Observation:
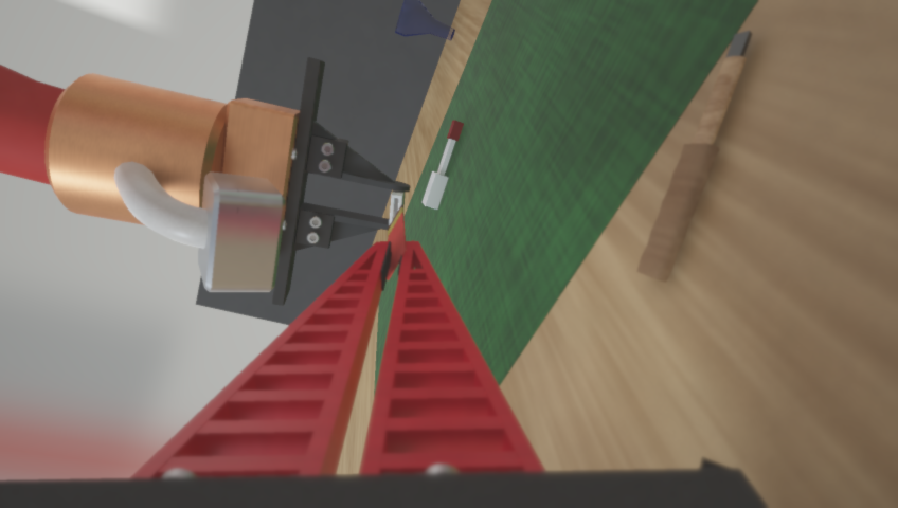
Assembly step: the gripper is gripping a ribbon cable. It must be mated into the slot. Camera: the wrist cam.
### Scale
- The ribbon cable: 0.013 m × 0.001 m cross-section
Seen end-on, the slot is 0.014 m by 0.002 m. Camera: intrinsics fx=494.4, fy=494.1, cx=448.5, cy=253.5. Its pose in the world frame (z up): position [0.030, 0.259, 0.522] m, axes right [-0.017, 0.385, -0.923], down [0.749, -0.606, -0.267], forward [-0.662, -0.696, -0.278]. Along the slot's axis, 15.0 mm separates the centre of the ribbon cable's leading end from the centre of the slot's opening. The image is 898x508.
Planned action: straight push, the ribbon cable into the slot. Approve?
No. Swing the ribbon cable's back end 4.9° to the left and 4.9° toward the top of the picture, pivoting on its tip. Twist it 24.7° anticlockwise, as seen from its back end. Move the ribbon cable 1.2 mm to the left and 1.4 mm toward the bottom of the picture. Then push it straight in.

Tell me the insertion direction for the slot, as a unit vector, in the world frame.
[-0.86, -0.48, -0.16]

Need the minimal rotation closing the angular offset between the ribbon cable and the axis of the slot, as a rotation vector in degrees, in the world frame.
[3, -6, 3]

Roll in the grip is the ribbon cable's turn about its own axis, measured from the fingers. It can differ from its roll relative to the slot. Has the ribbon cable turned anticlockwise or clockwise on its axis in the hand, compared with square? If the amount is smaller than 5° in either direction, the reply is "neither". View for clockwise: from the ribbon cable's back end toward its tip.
clockwise

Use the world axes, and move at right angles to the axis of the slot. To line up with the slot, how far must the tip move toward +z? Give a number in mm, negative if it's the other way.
0.7

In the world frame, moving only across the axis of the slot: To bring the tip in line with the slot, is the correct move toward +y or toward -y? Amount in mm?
1.6 mm -y
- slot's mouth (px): (395, 212)
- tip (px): (395, 217)
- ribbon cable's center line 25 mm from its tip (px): (395, 236)
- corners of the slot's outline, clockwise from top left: (394, 197), (398, 198), (396, 226), (392, 226)
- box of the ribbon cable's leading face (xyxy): [387, 204, 403, 229]
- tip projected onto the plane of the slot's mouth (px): (398, 209)
